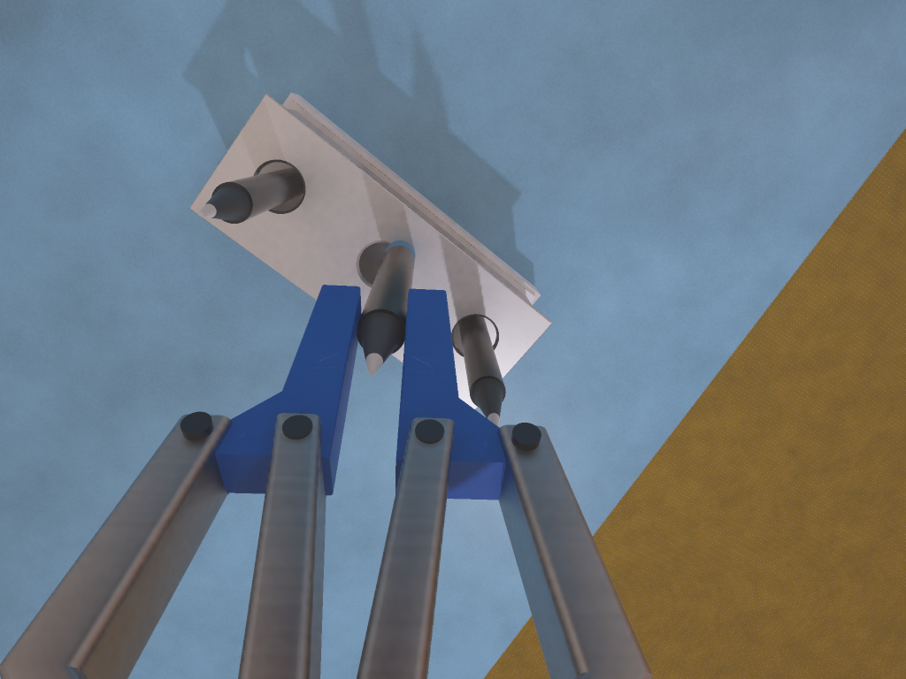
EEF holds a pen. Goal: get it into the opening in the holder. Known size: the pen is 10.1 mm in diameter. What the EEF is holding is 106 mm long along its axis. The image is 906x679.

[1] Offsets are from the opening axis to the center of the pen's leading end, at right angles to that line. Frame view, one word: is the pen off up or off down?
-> up
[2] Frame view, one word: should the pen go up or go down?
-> down
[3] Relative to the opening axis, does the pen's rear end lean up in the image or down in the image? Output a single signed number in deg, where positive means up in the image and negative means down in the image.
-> 0
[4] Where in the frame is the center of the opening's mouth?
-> [381, 265]
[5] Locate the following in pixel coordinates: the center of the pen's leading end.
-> [400, 254]
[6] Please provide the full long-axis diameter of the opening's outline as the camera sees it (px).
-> 46
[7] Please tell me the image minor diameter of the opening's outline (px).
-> 44
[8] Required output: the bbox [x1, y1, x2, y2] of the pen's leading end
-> [388, 242, 412, 266]
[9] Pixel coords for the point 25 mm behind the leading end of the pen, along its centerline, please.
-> [396, 270]
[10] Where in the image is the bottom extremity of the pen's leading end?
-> [400, 266]
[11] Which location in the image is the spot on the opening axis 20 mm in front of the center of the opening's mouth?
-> [376, 279]
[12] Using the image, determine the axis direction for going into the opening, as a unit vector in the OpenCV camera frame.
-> [-0.04, -0.32, 0.95]
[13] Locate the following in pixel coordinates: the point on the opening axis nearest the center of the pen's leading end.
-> [381, 265]
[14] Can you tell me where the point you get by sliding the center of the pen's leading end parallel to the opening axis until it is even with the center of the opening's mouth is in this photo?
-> [400, 254]
